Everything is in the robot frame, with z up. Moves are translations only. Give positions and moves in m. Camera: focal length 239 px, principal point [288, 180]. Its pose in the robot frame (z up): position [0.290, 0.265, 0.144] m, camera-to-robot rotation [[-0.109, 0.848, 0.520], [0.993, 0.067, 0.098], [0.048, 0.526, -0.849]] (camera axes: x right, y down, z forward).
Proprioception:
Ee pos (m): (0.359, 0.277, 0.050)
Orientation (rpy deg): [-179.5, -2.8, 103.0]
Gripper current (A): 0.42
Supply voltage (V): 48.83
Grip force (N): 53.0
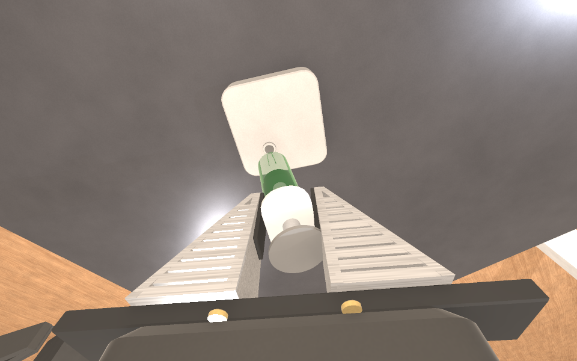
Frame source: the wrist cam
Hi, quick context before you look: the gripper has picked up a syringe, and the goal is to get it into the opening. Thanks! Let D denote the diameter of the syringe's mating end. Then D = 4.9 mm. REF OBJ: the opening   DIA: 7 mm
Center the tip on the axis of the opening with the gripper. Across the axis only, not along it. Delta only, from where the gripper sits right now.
(0.001, 0.000, 0.000)
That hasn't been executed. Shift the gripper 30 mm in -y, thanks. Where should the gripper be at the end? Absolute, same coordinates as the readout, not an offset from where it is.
(0.359, 0.247, 0.050)
